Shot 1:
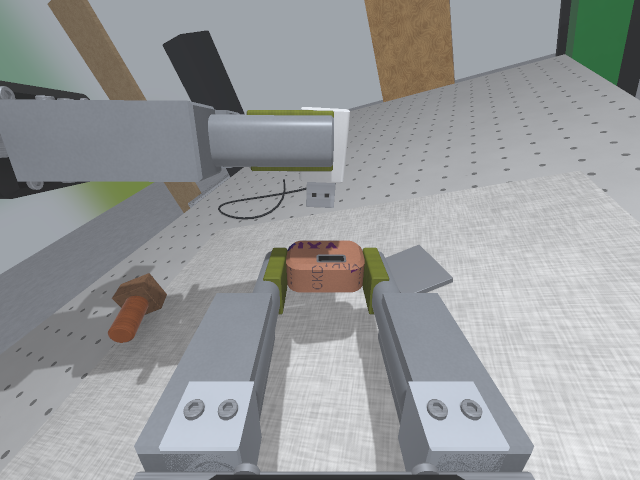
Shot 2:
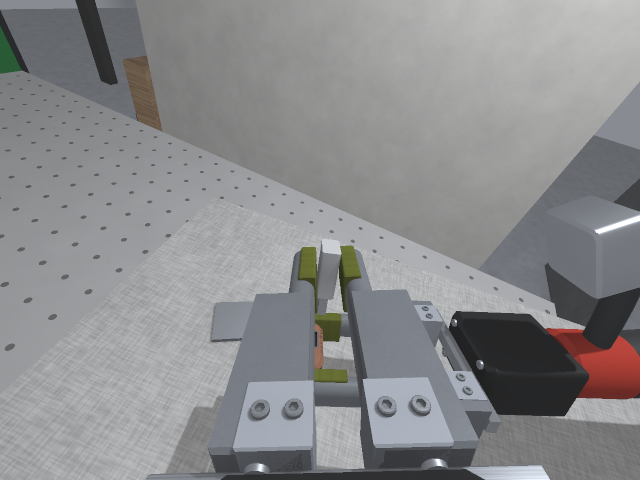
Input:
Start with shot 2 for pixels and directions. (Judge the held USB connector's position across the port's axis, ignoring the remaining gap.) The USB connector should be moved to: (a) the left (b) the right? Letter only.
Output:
a
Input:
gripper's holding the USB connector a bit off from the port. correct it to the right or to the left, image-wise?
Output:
to the left
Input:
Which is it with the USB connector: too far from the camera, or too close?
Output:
Too close to the camera, 5.5 mm.
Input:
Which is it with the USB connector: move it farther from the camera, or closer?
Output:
Move it farther from the camera, 5.5 mm.
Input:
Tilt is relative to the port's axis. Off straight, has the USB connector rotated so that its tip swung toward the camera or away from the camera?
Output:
Toward the camera
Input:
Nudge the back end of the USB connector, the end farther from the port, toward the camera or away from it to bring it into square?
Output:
Toward the camera
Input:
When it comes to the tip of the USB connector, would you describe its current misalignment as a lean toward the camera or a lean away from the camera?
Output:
Toward
